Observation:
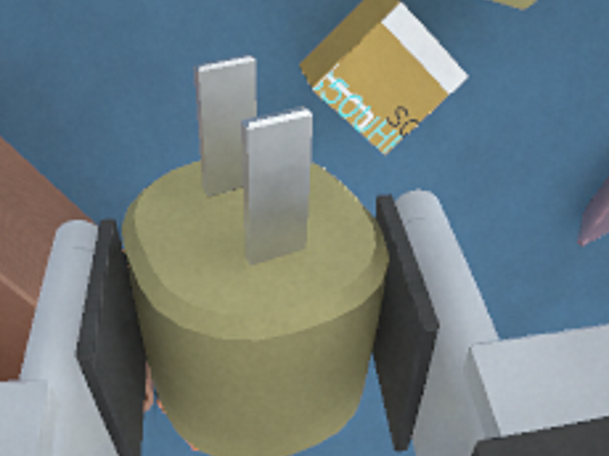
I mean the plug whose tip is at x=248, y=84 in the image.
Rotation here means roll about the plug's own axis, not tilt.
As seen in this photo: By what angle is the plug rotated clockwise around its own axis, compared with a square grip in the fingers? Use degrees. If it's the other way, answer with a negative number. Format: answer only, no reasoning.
-20
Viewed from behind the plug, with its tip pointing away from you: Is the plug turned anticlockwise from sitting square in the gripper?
no
